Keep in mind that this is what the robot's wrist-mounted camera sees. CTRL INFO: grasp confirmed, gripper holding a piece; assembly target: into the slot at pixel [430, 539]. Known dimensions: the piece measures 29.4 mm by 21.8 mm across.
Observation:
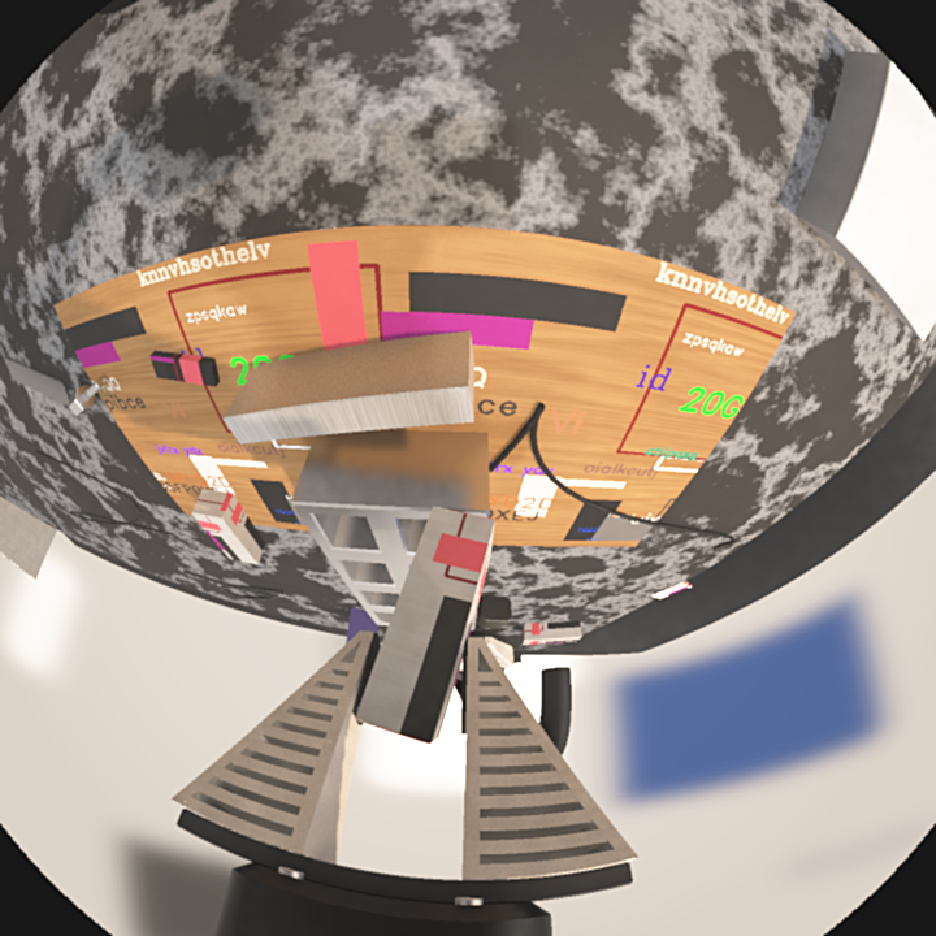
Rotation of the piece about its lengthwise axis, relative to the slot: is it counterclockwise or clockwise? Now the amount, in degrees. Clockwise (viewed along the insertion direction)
counterclockwise, 1°

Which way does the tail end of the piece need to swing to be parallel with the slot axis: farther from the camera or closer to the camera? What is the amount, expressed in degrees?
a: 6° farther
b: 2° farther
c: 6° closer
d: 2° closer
d

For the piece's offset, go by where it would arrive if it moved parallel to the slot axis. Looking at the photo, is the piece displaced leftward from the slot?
No

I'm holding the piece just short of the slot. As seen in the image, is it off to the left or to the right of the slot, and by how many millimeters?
To the right, 13.8 mm

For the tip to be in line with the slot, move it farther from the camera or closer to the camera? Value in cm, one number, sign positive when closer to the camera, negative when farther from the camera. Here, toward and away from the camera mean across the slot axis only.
-2.99

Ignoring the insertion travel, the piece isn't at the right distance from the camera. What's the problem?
It's too close to the camera.

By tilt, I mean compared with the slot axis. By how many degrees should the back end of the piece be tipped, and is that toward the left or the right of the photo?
14°, toward the right.

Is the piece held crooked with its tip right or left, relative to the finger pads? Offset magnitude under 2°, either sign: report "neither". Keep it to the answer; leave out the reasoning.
right

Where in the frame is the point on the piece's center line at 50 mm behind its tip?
(423, 662)

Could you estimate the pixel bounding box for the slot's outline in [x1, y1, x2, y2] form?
[398, 519, 457, 555]

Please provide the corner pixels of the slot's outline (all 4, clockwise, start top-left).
(398, 519), (457, 521), (457, 555), (407, 553)

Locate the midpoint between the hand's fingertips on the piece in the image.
(421, 643)

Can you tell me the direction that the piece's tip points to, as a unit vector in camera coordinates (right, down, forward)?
[0.26, -0.75, 0.61]

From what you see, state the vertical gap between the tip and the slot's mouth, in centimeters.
1.23 cm

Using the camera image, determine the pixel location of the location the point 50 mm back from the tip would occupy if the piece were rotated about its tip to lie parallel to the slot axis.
(460, 667)
